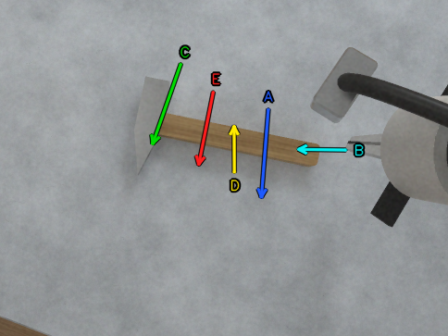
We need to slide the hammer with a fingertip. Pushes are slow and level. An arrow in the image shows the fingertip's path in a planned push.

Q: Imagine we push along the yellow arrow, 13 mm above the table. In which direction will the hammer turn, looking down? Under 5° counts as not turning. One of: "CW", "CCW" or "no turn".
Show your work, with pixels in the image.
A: The push goes from (234, 172) to (234, 126).
In the image, it goes mostly up.
The center of mass is at (158, 120).
The push's line passes right of the center of mass.
Pushing up, right of the center of mass, turns it counterclockwise.
Answer: CCW
